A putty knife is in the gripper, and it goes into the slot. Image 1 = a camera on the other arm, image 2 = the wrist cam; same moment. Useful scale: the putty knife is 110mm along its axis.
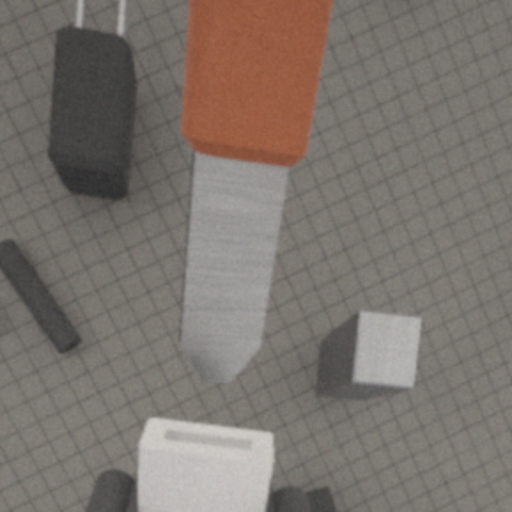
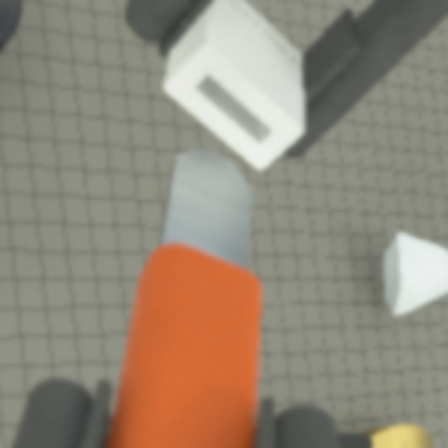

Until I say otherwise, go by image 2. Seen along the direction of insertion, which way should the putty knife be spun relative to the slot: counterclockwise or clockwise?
It should be spun clockwise.
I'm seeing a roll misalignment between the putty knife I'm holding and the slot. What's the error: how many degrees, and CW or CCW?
17.0° CCW
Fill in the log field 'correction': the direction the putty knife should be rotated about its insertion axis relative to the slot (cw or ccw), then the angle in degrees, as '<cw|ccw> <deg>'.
cw 17.0
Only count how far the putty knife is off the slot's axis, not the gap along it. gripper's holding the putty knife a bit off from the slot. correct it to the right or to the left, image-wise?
to the right
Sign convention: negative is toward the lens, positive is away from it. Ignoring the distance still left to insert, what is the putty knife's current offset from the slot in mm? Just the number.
4
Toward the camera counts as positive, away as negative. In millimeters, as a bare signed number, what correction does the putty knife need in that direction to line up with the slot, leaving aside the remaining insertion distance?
4
